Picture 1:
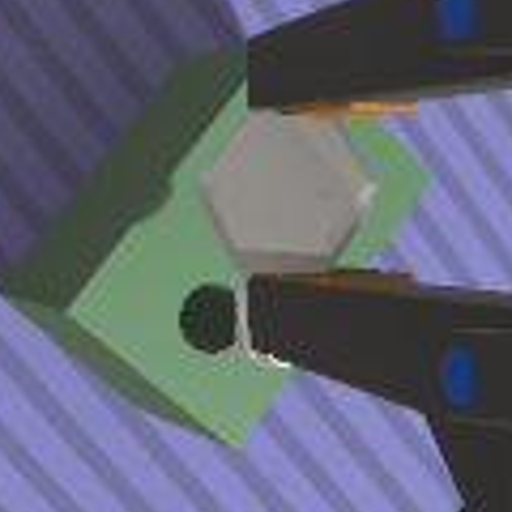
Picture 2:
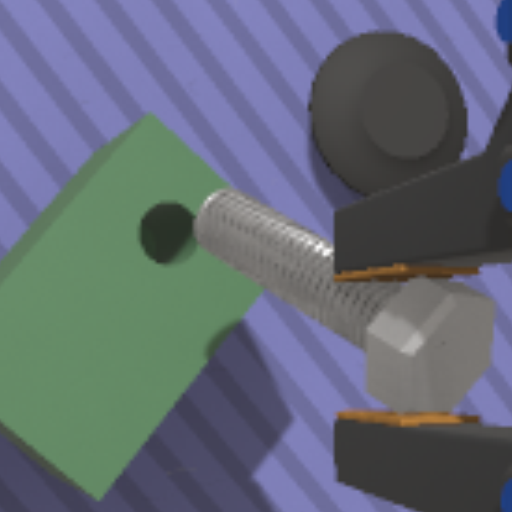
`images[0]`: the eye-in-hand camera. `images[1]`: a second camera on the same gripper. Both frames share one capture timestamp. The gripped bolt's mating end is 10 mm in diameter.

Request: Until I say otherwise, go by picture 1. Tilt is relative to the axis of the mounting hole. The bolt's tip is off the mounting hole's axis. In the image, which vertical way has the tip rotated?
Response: Down

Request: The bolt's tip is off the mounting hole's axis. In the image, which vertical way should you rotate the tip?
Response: Up

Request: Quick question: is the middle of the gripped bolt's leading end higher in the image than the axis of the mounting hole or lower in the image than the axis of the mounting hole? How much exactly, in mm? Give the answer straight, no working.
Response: Lower, 0.3 mm

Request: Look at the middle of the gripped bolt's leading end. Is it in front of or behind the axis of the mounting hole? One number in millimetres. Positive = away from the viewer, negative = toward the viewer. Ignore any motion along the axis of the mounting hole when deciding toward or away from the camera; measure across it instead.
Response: -1.0

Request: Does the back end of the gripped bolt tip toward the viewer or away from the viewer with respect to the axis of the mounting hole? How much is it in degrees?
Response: Toward, 28 degrees

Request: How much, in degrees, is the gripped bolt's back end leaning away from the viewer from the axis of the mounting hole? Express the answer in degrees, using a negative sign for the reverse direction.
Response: -28
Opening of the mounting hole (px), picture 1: (212, 318)
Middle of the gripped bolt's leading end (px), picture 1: (272, 333)
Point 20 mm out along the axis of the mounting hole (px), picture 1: (270, 330)
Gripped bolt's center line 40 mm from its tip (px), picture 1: (285, 200)
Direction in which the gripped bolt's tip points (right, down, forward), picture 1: [-0.05, 0.44, 0.90]
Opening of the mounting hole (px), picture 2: (169, 233)
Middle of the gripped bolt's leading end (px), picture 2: (221, 219)
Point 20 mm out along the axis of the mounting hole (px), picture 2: (207, 221)
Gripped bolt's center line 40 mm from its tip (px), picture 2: (418, 338)
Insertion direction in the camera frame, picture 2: [-0.44, 0.01, 0.90]
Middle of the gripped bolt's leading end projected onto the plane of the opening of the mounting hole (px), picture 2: (175, 233)
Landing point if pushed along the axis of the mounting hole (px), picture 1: (205, 319)
